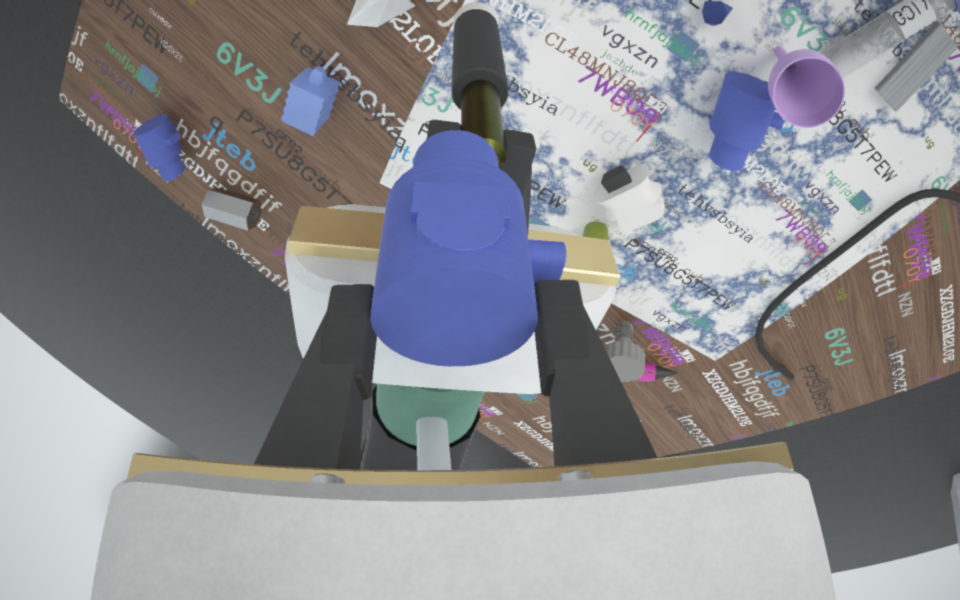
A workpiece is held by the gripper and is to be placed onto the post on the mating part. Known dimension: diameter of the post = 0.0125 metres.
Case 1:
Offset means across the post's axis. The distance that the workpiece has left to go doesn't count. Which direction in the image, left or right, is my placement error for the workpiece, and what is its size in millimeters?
Left, 8 mm

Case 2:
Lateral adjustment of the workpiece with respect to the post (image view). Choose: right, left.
Right

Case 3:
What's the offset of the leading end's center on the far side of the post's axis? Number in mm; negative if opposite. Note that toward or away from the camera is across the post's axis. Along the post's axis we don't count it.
0
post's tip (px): (484, 161)
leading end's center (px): (455, 165)
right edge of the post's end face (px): (499, 160)
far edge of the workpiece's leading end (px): (457, 197)
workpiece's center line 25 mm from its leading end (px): (454, 228)
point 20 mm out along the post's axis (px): (486, 209)
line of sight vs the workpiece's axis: 37°
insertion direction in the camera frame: [-0.03, -0.78, 0.62]
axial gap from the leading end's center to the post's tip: 2 mm
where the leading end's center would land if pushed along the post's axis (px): (455, 160)
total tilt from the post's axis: 0°
